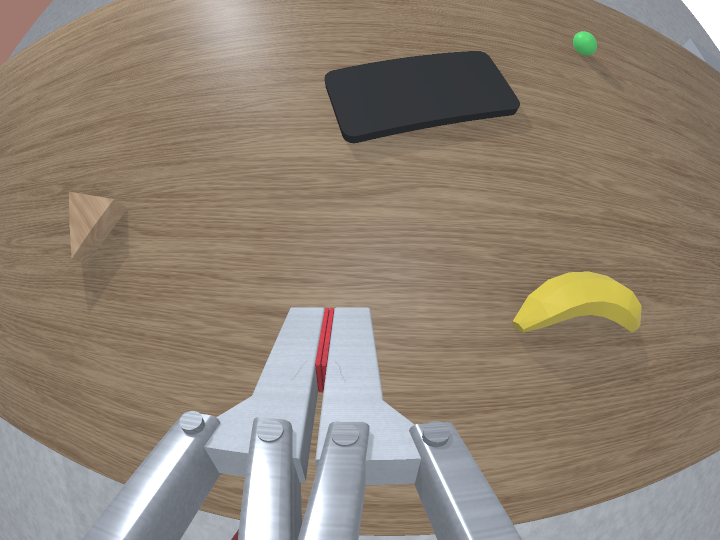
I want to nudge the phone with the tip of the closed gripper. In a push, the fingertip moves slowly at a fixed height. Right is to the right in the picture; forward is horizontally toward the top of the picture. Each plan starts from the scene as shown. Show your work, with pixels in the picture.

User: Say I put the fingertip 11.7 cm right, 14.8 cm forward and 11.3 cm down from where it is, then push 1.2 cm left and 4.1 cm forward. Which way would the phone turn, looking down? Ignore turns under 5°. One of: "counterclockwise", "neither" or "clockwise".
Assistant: Center of mass: (424, 88)
Path: (498, 137) to (476, 97)
Looking along the push, its line passes 4.2 cm right of the center of mass.
Pushing on the right turns it counterclockwise.
Answer: counterclockwise

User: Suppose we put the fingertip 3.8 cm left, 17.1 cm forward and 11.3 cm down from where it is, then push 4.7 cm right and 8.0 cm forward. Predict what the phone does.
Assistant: Center of mass: (424, 88)
Path: (302, 109) to (361, 45)
Looking along the push, its line passes 7.4 cm left of the center of mass.
Pushing on the left turns it clockwise.
Answer: It slides, and turns clockwise by about 35° (seen from above).
